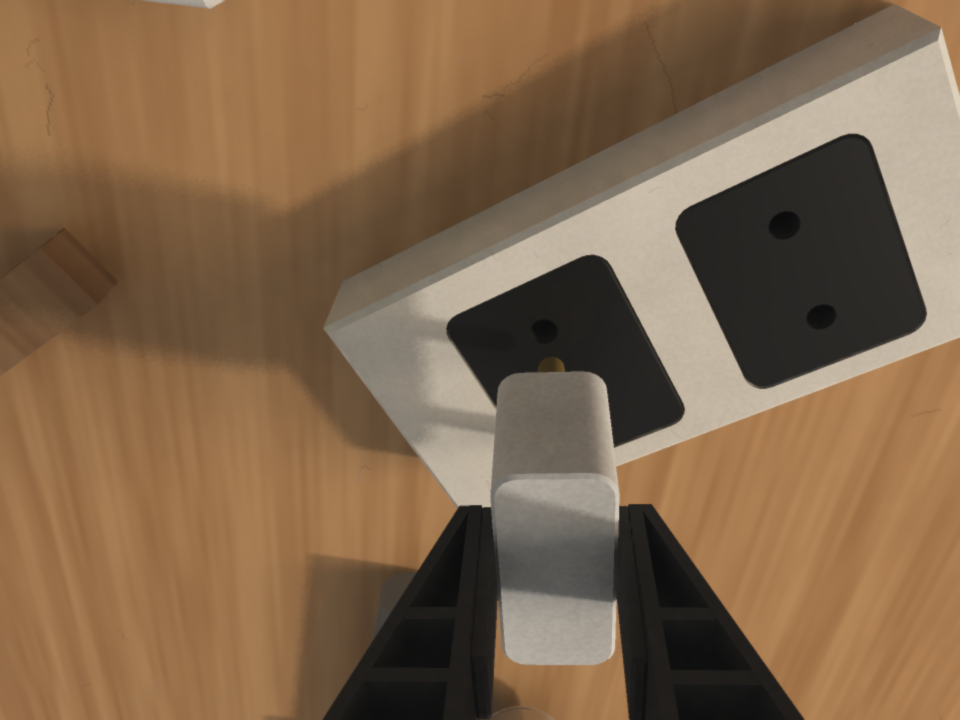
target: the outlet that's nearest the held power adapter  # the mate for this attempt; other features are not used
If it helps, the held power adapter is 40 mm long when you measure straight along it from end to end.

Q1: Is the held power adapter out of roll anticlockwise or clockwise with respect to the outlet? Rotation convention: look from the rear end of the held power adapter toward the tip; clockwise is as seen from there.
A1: clockwise

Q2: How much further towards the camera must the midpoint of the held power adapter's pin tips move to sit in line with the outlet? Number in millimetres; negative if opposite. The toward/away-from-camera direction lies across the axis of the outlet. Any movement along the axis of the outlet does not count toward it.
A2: +4.6

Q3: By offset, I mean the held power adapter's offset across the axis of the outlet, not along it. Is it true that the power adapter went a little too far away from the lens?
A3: Yes

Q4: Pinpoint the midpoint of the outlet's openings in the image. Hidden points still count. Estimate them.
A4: [567, 371]

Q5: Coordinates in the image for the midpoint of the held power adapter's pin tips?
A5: [552, 410]

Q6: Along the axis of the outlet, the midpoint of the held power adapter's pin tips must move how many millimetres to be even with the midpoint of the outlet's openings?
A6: 5.5 mm

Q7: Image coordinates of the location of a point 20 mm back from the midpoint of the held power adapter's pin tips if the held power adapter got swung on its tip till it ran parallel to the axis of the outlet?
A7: [554, 484]

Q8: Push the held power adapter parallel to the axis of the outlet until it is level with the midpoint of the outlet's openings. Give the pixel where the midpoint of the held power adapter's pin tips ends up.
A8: [551, 393]
